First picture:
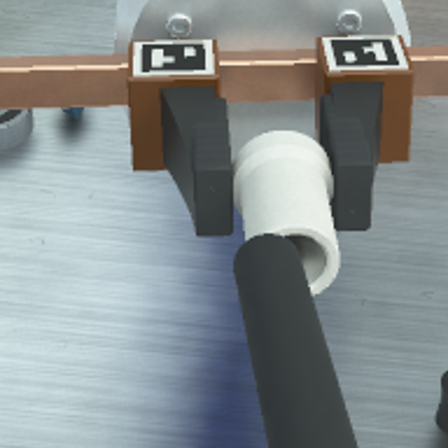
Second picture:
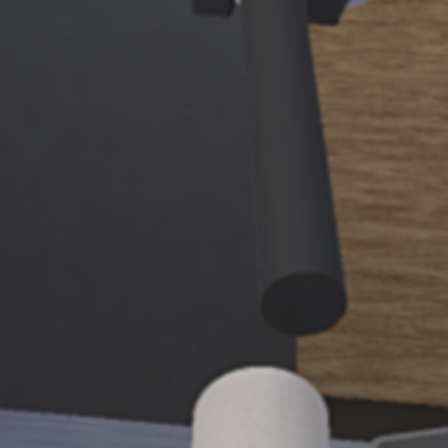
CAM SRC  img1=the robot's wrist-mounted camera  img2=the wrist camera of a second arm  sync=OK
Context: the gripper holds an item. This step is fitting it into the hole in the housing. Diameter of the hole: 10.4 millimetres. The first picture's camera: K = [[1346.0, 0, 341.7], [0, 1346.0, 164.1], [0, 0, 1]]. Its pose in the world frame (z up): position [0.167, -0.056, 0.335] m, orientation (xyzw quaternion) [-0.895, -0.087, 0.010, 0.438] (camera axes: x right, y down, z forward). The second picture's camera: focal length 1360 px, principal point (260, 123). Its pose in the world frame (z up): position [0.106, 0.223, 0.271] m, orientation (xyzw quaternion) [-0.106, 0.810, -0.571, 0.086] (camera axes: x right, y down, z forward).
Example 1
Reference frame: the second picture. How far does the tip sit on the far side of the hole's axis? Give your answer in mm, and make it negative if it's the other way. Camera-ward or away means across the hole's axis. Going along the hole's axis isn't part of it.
-7.3

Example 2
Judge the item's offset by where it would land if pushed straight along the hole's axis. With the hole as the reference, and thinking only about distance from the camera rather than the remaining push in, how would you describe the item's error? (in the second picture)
Closer to the camera than the target

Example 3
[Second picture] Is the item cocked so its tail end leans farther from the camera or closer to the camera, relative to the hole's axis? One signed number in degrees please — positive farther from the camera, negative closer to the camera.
-7.5

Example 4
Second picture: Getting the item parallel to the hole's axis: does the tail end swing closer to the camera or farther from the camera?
farther

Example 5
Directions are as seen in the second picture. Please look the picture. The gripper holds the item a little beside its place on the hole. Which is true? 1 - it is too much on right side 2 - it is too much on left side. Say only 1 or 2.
1

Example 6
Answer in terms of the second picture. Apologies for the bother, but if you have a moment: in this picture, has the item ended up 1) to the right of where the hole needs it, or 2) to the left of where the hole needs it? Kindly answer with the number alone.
1

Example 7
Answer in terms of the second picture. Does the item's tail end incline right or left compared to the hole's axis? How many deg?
left, 2.5°

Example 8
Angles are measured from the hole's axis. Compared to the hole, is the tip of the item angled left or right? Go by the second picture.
Right.
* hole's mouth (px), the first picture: (294, 264)
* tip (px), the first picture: (267, 264)
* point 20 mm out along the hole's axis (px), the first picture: (305, 341)
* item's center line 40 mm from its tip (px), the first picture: (303, 411)
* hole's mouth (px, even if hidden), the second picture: (260, 418)
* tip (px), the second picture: (304, 304)
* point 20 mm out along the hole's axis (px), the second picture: (260, 310)
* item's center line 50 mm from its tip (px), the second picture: (278, 65)
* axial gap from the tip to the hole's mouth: 10.8 mm
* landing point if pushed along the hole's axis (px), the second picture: (306, 364)
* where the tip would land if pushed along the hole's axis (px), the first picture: (262, 225)
